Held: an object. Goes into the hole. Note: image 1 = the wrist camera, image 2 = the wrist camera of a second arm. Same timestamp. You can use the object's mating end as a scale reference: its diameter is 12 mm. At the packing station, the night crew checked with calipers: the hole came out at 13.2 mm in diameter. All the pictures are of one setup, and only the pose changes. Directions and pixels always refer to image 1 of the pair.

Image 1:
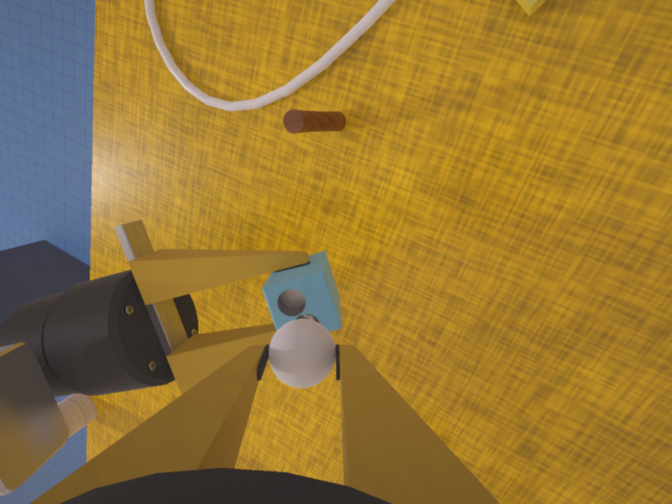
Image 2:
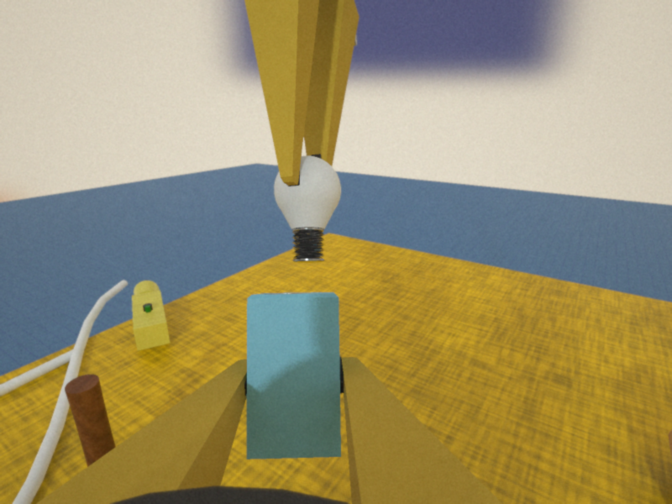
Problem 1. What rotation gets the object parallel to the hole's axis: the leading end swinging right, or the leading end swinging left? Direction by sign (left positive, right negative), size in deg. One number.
0
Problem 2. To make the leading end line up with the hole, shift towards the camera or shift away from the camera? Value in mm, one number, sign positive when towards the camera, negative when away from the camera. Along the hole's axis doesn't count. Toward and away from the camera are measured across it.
4.9
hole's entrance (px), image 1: [291, 302]
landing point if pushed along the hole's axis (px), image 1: [308, 316]
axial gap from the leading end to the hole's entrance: 11.3 mm

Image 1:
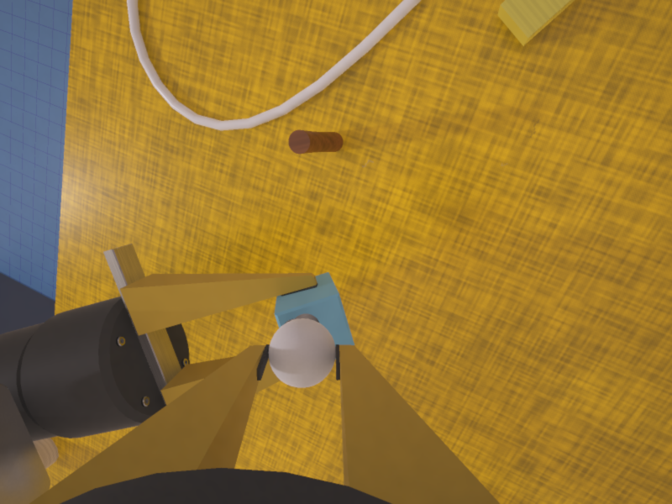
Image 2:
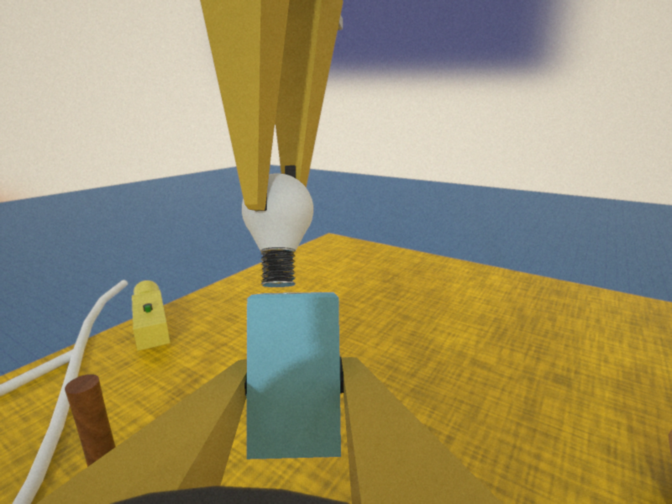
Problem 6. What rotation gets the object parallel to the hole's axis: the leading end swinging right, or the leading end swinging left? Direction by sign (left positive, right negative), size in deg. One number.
-6
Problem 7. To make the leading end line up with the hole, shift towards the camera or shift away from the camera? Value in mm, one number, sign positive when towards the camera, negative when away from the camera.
0.1
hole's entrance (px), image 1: [305, 328]
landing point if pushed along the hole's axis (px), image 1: [294, 329]
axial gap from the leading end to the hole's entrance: 2.9 mm
